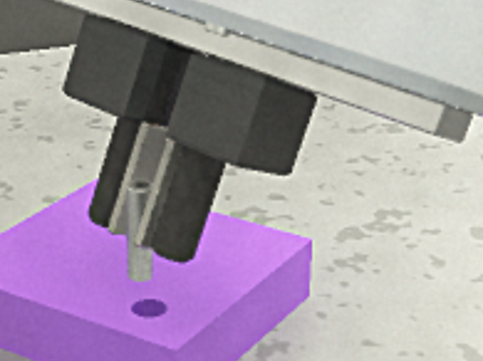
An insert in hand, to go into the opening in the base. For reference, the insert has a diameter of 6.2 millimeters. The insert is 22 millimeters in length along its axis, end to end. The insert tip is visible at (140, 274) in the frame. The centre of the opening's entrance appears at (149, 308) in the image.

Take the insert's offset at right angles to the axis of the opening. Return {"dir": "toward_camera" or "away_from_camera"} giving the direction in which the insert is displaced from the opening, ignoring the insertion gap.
{"dir": "toward_camera"}

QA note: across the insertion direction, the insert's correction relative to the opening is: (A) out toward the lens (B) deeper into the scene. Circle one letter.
B

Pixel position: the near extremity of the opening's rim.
(149, 317)

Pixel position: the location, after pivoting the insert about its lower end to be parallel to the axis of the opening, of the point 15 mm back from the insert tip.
(138, 214)

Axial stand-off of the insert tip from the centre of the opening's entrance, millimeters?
9.9 mm

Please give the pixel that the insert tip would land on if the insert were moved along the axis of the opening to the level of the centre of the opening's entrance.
(141, 312)

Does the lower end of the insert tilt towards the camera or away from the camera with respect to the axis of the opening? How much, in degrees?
2° away

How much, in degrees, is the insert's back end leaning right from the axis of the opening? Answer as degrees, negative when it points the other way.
1

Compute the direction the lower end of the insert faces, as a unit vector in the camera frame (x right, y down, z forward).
[-0.03, 0.84, 0.55]

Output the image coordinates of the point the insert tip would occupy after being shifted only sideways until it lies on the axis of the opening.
(148, 270)

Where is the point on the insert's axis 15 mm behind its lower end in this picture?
(140, 215)

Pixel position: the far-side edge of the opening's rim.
(149, 299)

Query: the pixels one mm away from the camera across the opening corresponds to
2.2
